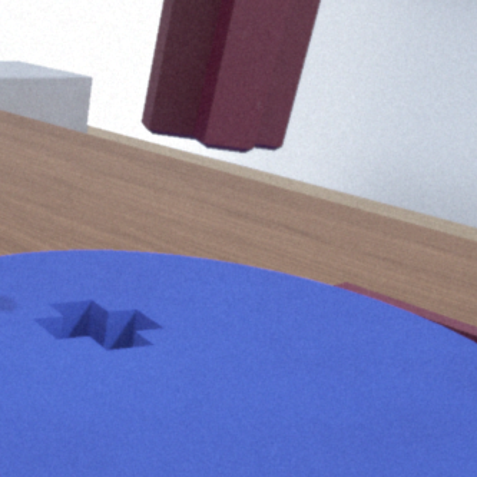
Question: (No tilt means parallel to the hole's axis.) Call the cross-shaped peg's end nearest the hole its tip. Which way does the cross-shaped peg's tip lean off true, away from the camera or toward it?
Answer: Toward
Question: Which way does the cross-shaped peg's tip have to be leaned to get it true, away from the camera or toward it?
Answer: Away
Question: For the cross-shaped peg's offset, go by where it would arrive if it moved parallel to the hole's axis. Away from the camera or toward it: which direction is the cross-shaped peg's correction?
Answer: Away from the camera.
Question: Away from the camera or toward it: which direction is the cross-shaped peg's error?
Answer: Toward the camera.
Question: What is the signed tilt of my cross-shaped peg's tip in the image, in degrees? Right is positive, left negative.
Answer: -2°
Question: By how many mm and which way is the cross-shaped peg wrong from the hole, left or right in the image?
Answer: 15 mm right
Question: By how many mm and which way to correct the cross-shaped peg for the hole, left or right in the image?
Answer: 15 mm left
